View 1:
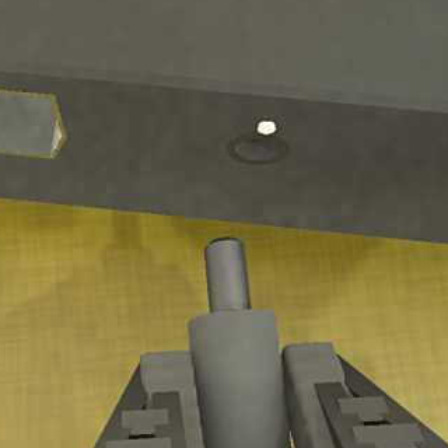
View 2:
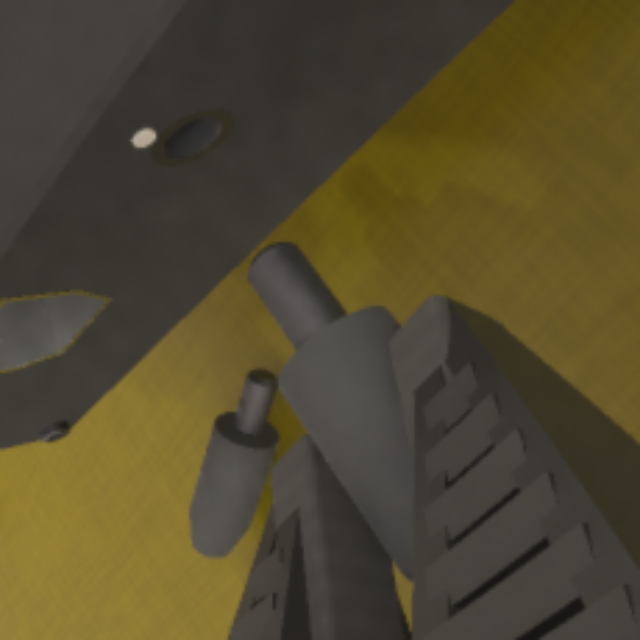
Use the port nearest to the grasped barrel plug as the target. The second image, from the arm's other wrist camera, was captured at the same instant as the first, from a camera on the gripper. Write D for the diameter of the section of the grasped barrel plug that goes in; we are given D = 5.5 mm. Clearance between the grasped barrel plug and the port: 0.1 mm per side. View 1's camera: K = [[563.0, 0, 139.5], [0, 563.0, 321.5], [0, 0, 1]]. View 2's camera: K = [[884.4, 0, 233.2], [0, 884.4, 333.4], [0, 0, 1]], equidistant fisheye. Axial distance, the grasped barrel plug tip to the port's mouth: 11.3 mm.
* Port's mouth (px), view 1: [257, 149]
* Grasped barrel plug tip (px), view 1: [223, 242]
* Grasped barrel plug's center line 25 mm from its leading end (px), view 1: [241, 429]
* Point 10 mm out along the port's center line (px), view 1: [252, 221]
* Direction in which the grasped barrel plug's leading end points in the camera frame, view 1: [-0.06, -0.97, 0.24]
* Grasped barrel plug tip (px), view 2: [268, 257]
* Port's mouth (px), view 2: [192, 138]
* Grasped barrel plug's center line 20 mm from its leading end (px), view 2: [394, 434]
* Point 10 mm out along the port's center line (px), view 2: [241, 229]
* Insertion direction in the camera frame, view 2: [-0.44, -0.85, 0.28]
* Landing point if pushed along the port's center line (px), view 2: [214, 158]
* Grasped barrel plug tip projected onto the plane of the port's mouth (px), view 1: [230, 165]

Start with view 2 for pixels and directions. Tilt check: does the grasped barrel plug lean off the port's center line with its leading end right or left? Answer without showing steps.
Left

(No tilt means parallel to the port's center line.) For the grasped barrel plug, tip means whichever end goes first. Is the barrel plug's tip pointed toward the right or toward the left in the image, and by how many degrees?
Toward the left, 6°

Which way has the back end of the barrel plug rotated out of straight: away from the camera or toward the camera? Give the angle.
Toward the camera, 8°

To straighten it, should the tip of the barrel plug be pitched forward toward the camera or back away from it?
The tip should be pitched forward toward the camera.

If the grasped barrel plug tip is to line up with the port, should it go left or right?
Left

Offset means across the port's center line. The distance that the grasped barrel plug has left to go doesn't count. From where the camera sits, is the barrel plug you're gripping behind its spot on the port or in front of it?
Behind
